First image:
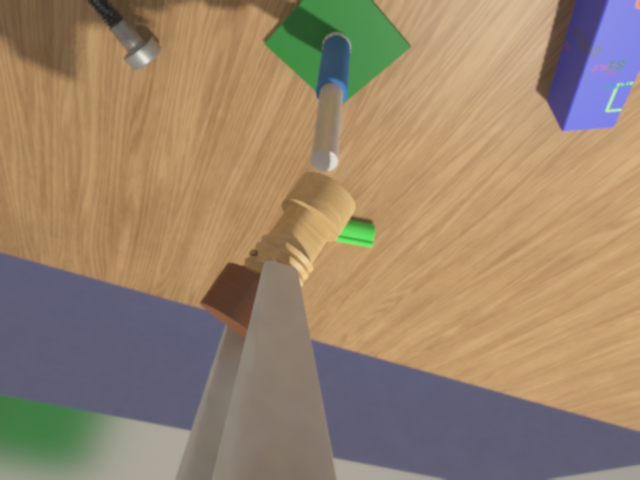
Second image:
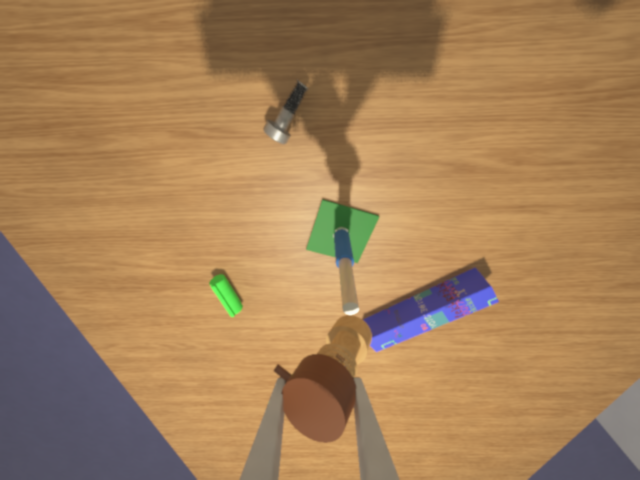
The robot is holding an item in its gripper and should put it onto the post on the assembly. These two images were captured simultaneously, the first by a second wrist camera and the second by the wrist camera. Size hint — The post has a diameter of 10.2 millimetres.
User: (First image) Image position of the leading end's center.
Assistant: (327, 193)

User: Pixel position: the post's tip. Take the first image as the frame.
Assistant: (324, 160)

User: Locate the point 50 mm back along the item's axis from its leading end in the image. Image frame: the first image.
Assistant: (243, 317)

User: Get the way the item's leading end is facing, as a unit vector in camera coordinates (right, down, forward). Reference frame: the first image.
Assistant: [0.51, -0.77, 0.39]

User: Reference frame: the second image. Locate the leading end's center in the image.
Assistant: (352, 333)

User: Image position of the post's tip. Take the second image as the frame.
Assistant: (350, 308)

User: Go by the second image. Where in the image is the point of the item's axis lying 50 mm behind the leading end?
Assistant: (315, 403)

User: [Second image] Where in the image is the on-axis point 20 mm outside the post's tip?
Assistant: (354, 336)

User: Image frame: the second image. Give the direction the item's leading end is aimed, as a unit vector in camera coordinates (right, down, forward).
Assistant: [0.40, -0.19, 0.90]

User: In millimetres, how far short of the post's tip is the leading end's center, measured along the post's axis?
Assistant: 15.6 mm

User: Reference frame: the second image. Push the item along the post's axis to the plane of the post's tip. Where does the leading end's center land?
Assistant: (350, 311)

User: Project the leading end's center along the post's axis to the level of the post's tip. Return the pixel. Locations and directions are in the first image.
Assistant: (330, 164)

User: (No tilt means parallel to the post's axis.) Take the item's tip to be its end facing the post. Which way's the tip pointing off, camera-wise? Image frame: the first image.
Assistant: Toward the camera.

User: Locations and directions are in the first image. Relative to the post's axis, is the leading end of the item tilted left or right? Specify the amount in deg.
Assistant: right, 25.4 deg

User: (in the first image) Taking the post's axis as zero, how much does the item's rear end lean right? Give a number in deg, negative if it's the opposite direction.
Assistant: -25.4

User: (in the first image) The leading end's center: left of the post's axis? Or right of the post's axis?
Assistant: right

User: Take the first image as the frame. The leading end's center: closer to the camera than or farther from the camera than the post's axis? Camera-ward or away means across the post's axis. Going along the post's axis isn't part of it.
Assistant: farther

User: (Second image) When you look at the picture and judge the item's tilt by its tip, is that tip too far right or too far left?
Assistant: The tip is too far right.

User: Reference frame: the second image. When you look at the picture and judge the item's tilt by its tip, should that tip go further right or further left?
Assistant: The tip should go further left.
